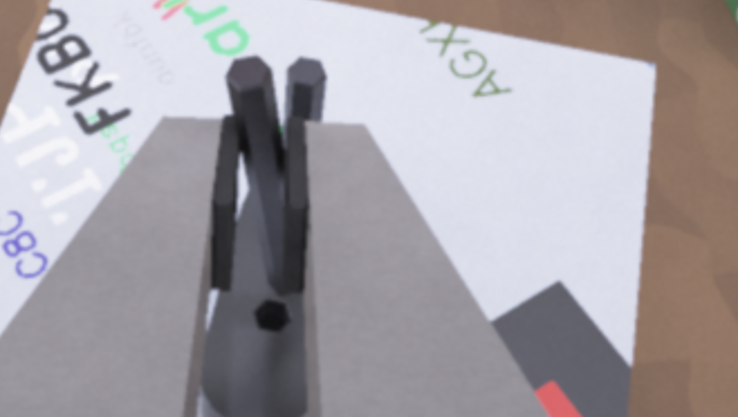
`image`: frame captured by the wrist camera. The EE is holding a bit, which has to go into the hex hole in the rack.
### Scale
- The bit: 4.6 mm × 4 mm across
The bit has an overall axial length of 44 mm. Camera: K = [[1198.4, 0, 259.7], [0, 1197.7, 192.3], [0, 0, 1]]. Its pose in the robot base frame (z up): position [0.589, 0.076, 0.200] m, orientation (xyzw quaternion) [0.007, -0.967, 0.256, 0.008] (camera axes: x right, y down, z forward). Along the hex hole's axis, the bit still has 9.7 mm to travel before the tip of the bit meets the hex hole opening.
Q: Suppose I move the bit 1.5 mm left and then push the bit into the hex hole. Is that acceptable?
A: Not yet. Swing the bit's top 7 degrees right, pivoting on its tip. Turn it 21 degrees clockwise, as seen from its top. Then make that move, and slide it straight in.
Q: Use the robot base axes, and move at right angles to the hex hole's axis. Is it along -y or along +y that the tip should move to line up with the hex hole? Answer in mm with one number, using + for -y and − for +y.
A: -0.3
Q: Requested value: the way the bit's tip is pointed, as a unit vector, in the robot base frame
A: [-0.12, 0.03, -0.99]
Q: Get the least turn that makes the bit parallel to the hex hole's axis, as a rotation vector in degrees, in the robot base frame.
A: [-2, -7, 0]
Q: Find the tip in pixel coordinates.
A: (286, 281)
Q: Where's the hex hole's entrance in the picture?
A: (272, 314)
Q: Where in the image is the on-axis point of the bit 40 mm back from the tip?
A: (252, 94)
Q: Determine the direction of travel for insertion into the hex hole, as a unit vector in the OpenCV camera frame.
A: [-0.02, 0.49, 0.87]
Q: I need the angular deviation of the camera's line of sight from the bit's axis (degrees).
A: 28 degrees
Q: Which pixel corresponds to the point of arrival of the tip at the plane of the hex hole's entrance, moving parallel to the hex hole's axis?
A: (283, 313)
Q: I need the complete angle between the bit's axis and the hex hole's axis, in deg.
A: 7 degrees
